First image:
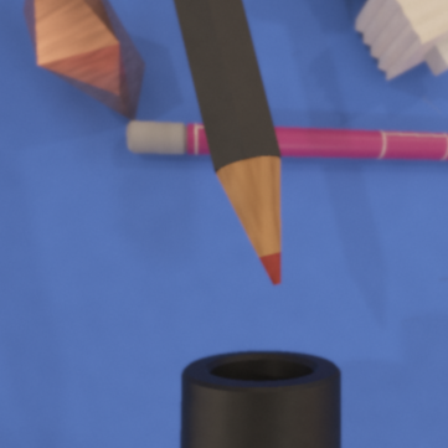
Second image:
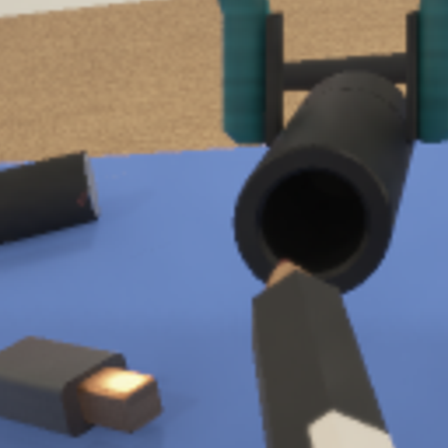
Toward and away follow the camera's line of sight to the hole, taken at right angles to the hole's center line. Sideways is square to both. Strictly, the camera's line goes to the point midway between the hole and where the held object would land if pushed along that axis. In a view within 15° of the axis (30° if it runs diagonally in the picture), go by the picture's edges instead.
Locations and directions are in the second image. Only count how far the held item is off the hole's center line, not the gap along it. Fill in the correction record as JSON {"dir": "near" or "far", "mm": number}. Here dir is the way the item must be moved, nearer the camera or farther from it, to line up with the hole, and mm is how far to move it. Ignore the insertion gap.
{"dir": "near", "mm": 2.0}
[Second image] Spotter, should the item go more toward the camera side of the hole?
Yes
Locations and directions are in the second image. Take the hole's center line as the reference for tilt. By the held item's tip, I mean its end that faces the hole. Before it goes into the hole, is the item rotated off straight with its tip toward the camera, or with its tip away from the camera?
It's rotated with its tip away from the camera.
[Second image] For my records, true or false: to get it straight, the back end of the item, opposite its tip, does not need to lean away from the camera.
False
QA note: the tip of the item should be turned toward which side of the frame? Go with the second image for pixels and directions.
Right
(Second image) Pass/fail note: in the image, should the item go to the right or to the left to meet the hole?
To the right
